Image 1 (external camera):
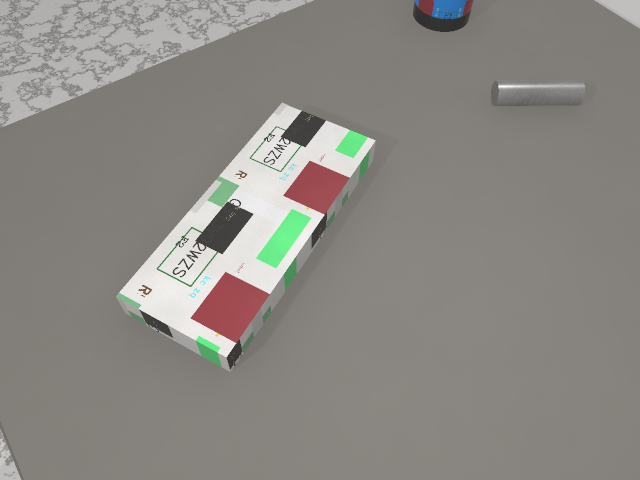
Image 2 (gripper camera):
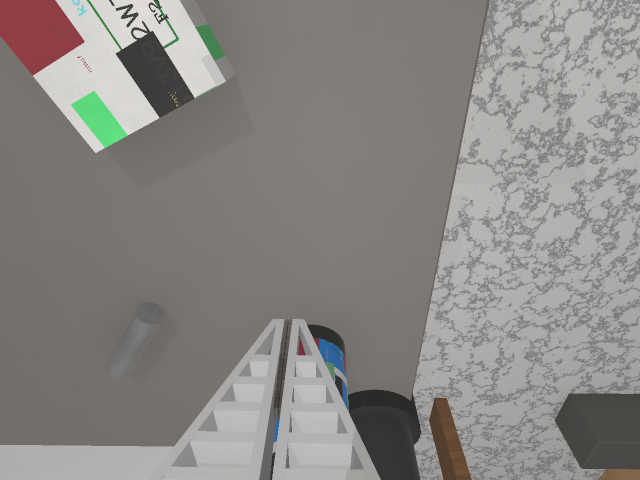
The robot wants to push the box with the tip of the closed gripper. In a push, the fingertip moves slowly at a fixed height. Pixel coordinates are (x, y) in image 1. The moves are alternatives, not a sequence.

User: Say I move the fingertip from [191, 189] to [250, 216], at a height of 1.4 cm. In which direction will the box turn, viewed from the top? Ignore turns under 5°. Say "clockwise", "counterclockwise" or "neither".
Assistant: neither

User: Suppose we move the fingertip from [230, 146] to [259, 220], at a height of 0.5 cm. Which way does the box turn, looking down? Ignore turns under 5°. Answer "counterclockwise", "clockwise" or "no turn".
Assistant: clockwise

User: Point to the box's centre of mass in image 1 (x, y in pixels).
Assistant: [259, 220]

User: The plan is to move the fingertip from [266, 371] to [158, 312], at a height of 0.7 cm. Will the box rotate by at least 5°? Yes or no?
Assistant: Yes

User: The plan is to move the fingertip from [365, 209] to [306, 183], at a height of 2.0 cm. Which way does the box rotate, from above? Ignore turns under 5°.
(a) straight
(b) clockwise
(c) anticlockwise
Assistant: c

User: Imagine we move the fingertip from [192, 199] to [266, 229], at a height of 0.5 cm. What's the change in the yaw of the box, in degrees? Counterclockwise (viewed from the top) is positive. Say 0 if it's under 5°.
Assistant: 0

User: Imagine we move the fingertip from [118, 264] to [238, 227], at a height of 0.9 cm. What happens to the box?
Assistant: It slides, and turns counterclockwise by about 15° (seen from above).

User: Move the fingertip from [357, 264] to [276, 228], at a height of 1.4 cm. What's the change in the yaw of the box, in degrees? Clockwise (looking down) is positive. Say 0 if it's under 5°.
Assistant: 0

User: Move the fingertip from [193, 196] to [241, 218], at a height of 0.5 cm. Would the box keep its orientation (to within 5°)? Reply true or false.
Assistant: true

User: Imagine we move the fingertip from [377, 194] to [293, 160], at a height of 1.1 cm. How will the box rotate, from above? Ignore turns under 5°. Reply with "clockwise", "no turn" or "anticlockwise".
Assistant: anticlockwise
